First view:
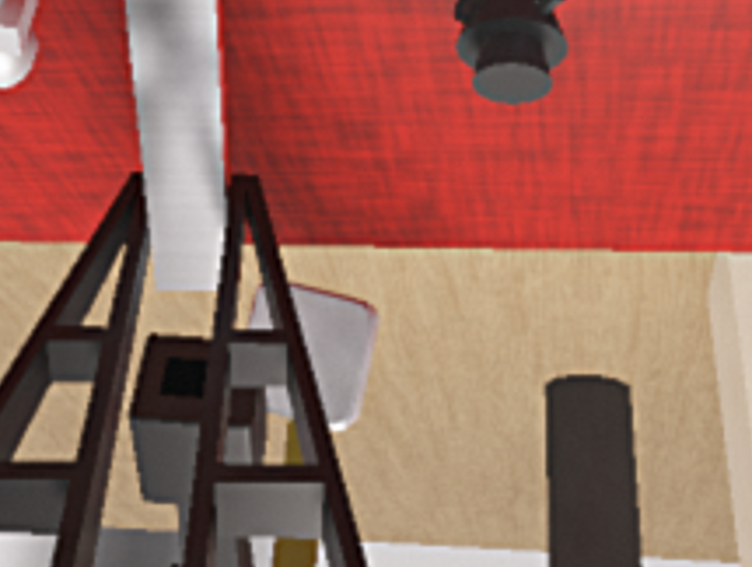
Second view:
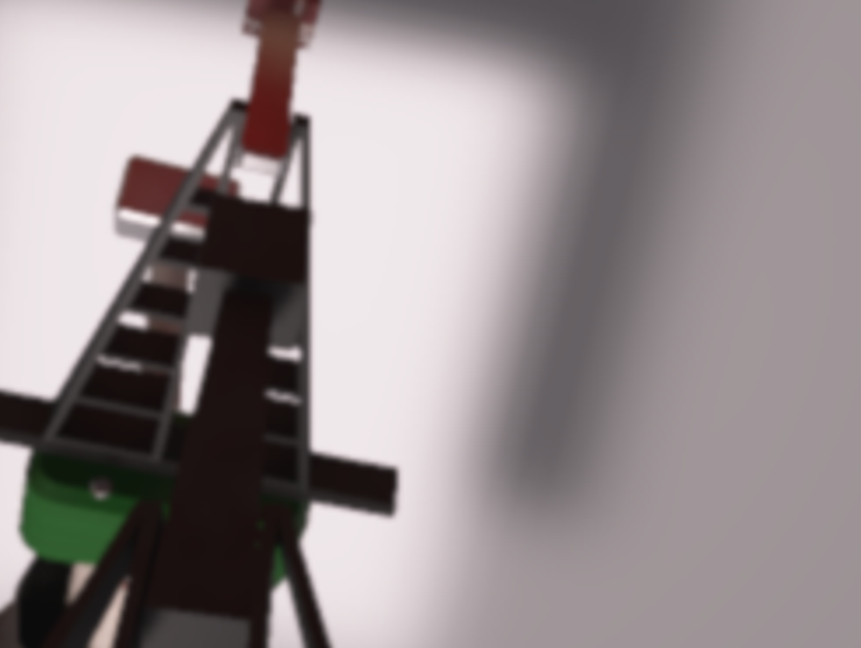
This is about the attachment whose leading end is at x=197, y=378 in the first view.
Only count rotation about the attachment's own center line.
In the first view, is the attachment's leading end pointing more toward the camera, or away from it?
Toward

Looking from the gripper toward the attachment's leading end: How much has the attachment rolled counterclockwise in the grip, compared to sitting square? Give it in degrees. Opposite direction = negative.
-9
